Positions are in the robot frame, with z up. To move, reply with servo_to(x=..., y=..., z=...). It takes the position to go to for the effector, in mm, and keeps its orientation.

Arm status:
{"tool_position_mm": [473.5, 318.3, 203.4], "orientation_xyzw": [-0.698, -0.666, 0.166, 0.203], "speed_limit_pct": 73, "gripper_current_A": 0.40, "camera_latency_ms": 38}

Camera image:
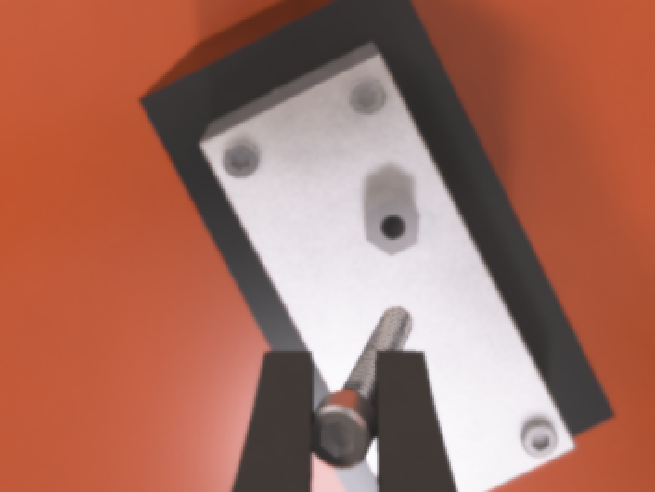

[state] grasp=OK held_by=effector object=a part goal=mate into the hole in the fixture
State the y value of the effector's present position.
318.3 mm

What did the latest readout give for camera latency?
38 ms
